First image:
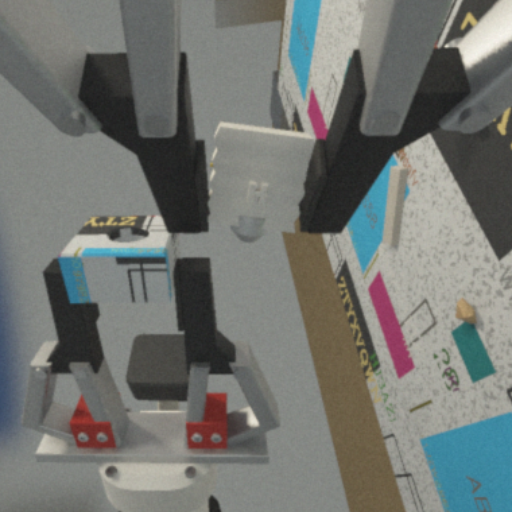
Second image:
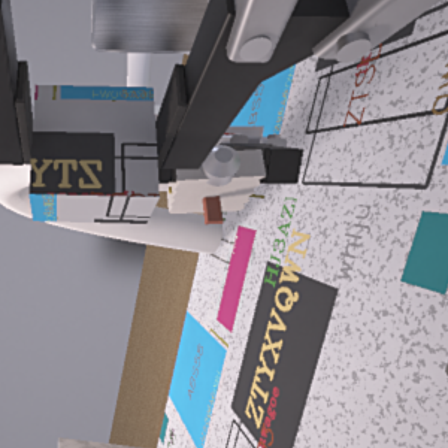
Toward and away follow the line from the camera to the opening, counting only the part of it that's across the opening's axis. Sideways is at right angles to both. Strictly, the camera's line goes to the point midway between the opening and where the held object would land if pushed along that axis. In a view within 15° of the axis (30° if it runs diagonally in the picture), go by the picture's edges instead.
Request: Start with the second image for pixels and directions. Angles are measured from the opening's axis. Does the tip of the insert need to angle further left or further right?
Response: Further right
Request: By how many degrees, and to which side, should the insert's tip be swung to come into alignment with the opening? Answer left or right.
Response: 7 degrees, right
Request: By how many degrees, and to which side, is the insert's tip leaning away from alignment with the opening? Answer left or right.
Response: 7 degrees, left
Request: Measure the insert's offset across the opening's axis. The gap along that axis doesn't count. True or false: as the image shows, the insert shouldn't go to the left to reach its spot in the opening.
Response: False
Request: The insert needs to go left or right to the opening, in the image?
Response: Left
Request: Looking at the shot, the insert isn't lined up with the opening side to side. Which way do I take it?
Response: Left
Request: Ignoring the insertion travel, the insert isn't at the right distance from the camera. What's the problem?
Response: It's too far from the camera.
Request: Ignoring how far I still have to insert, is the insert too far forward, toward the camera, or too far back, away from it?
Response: It's too far back.
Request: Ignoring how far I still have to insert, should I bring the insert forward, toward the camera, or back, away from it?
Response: I should bring it forward.
